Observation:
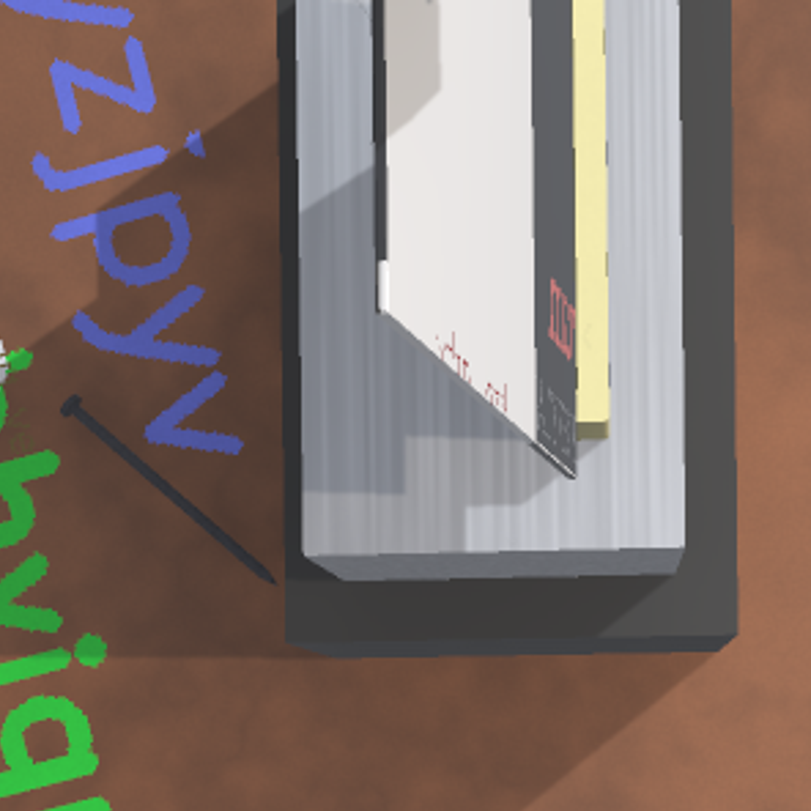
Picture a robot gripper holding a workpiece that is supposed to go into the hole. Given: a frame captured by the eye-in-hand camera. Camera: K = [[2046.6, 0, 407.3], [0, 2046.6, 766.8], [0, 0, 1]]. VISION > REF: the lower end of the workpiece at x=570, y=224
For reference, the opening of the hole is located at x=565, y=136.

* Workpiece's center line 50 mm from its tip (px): x=480, y=74
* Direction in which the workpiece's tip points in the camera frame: [0.22, -0.01, 0.97]
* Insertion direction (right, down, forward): [0.10, -0.01, 1.00]
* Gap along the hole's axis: 4.3 mm
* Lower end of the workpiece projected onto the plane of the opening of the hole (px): x=570, y=234
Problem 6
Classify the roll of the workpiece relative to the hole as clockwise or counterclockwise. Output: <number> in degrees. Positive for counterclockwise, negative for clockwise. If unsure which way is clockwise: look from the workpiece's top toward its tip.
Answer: 0
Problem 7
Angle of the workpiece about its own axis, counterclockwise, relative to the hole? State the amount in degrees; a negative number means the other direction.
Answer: 0
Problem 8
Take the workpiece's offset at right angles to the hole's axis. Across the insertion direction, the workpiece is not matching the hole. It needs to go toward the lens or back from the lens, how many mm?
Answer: Back from the lens, 10.7 mm.
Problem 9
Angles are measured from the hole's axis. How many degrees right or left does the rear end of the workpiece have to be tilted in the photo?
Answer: 7° right.
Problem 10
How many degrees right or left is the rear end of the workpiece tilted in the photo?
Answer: 7° left.
